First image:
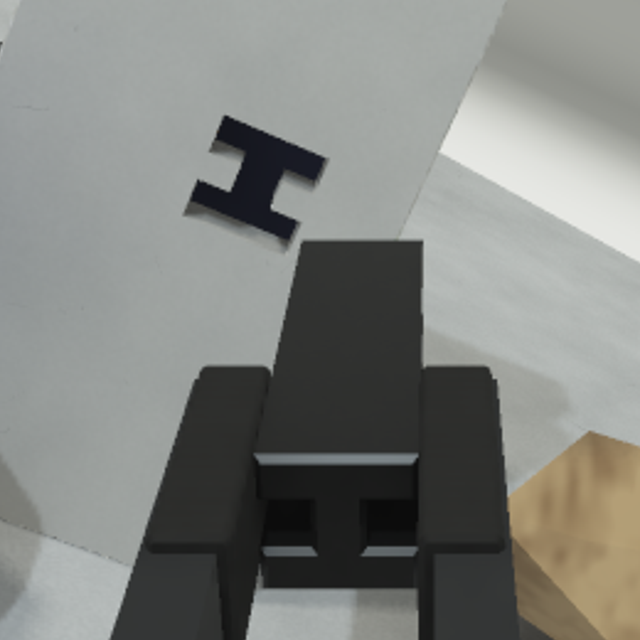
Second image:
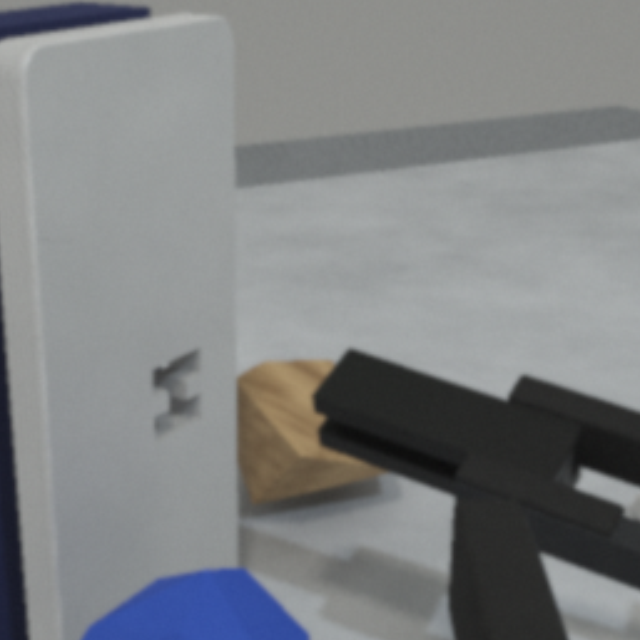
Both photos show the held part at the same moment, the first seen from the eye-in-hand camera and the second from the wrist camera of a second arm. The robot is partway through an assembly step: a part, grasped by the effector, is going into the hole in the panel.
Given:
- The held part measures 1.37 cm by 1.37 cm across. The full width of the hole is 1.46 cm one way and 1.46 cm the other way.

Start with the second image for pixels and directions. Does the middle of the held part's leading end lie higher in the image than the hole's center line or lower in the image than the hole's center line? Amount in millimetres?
6.6 mm higher

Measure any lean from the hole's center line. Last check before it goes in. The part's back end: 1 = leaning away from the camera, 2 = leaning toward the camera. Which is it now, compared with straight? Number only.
1

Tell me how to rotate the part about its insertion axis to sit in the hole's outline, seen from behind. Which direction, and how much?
Clockwise, 25 degrees

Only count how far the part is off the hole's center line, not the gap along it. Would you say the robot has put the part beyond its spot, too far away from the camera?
Yes

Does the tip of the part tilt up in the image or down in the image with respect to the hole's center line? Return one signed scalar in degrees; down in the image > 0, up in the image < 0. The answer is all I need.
-6

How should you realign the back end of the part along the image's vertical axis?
Tilt it up
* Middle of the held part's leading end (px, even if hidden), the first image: (363, 293)
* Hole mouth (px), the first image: (255, 187)
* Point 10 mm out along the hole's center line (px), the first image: (249, 208)
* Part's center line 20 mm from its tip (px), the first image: (354, 376)
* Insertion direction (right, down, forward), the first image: [-0.05, -0.32, 0.95]
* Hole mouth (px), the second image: (177, 395)
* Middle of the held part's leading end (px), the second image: (332, 396)
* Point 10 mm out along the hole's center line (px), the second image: (222, 406)
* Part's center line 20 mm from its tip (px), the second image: (427, 430)
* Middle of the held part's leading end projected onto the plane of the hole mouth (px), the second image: (224, 371)
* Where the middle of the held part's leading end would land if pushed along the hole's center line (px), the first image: (363, 233)
